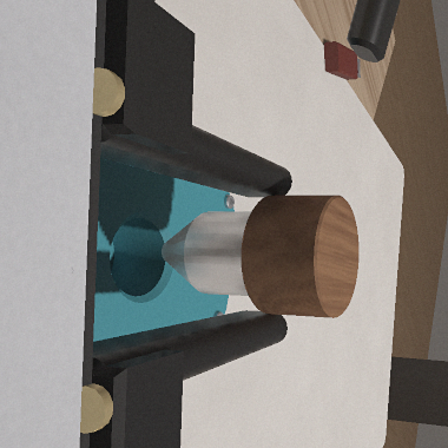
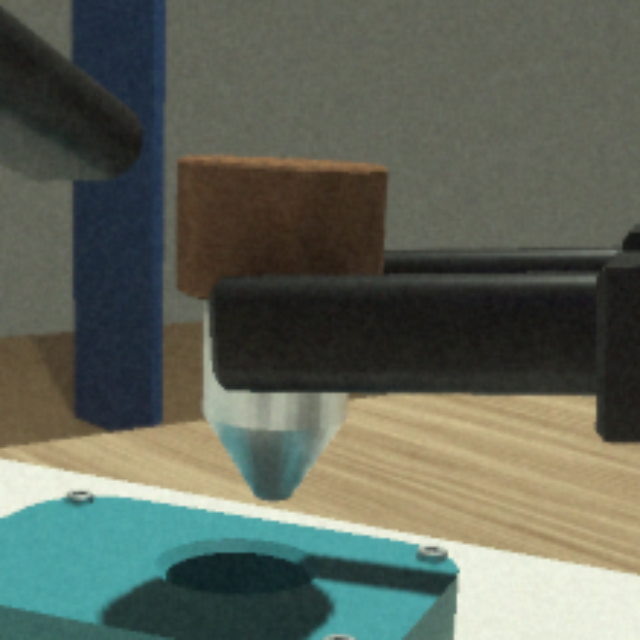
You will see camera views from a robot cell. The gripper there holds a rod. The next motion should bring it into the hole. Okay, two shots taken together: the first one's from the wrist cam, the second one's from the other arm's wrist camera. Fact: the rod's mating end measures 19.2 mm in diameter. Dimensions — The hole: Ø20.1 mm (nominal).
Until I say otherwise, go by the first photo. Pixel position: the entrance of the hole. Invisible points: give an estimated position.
(144, 257)
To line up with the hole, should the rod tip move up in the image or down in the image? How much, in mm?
down, 1.6 mm
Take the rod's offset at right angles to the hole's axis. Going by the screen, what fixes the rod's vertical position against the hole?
Bring it lower
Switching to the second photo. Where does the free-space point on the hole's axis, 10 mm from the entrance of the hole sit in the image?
(239, 496)
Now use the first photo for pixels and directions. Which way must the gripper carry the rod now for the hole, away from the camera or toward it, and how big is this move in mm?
Away from the camera, 5.2 mm.
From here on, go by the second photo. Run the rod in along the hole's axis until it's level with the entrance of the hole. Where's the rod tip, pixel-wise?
(270, 573)
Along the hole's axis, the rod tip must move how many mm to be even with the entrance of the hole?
11.1 mm
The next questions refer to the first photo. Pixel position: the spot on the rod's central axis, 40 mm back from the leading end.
(322, 255)
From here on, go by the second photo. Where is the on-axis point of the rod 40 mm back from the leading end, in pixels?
(282, 194)
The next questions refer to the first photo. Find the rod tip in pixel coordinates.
(168, 251)
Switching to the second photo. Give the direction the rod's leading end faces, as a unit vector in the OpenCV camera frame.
[-0.05, 0.96, 0.26]
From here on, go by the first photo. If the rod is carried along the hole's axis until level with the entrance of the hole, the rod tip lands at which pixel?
(130, 250)
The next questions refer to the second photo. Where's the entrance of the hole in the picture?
(238, 565)
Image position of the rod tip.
(272, 496)
